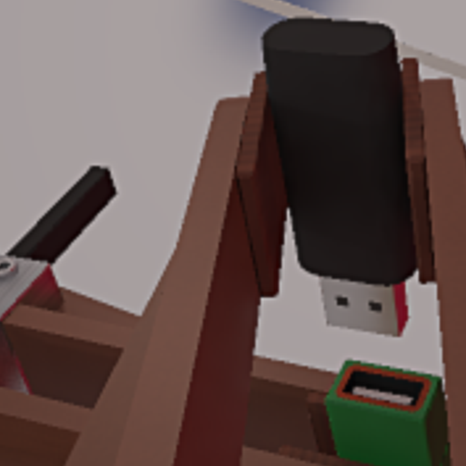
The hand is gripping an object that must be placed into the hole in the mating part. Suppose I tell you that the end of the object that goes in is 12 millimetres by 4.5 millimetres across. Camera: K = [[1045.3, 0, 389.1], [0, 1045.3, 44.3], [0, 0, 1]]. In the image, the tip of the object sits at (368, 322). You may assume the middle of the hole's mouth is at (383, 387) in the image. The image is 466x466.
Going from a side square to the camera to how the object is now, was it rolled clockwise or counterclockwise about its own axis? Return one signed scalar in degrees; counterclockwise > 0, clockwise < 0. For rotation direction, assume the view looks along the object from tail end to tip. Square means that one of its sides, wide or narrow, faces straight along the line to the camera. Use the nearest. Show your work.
Across its tip, its midline runs from (331, 315) to (405, 328)
Square to the camera, that would run from (329, 328) to (406, 315)
So it's rolled about 26° clockwise
Final answer: -26
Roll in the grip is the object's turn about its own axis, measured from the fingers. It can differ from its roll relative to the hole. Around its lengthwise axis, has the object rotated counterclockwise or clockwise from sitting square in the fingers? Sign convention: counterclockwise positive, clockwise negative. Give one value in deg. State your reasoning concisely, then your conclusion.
Across its tip, its midline runs from (331, 315) to (405, 328)
Square in the fingers, that would run from (329, 325) to (407, 318)
So it's rolled about 20° clockwise
Final answer: -20
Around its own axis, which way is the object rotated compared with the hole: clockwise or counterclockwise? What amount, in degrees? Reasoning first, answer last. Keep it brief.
Across its tip, its midline runs from (331, 315) to (405, 328)
Matched to the hole, that would run from (332, 315) to (404, 329)
So it's rolled about 2° counterclockwise
Final answer: Counterclockwise, 2 degrees
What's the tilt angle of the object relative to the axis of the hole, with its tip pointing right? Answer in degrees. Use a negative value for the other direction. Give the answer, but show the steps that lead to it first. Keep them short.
Tip at (368, 322)
30 mm back along its center line: (345, 161)
If it were straight, that would be at (336, 162)
The difference has a component of 8.6 px right
At about 7.19 px/mm, that's 8.6 / 7.19 = 1.2 mm
Its tail end leans asin(1.2 / 30) = 2° that way, so its tip points left
Final answer: -2
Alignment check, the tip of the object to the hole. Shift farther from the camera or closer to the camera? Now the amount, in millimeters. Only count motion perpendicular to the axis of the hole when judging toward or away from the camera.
Closer, 2.2 mm
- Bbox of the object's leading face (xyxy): [326, 305, 409, 339]
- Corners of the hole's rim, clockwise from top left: (353, 369), (425, 383), (415, 407), (341, 392)
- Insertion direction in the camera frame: [0.14, 0.87, 0.48]
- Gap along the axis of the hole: 12.0 mm
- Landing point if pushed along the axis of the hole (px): (379, 378)
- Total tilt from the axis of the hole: 2 degrees
